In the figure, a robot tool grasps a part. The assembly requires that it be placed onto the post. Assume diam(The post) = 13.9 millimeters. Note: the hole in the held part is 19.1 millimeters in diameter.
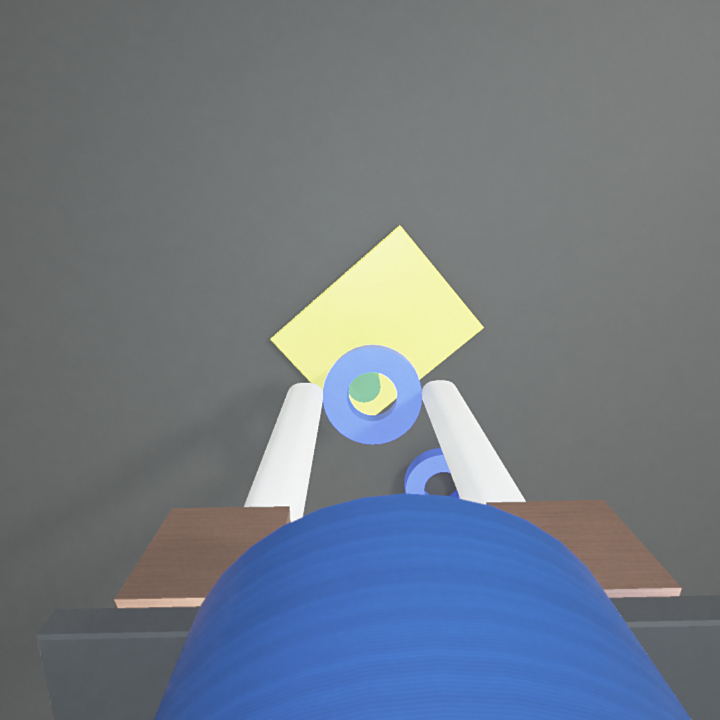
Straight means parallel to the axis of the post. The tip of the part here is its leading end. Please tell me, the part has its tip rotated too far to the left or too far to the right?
Too far to the right.

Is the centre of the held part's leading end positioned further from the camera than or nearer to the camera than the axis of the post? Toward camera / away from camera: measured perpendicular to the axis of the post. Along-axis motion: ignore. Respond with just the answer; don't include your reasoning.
Nearer

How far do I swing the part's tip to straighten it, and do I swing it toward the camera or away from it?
5°, toward the camera

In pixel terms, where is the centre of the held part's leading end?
(372, 391)

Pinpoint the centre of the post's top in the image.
(364, 386)

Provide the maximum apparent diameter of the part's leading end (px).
96 px

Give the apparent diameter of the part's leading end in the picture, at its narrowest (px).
92 px

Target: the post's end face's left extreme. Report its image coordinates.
(347, 388)

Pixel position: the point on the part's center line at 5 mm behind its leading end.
(372, 394)

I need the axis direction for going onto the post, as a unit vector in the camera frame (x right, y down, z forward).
[-0.01, -0.27, 0.96]

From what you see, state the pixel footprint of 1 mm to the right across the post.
2.4

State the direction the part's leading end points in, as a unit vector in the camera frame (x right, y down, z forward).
[0.07, -0.19, 0.98]

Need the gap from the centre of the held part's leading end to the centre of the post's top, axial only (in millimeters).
11 mm

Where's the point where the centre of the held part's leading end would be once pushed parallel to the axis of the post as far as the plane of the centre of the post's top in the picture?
(372, 383)

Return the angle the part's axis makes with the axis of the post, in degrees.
7°
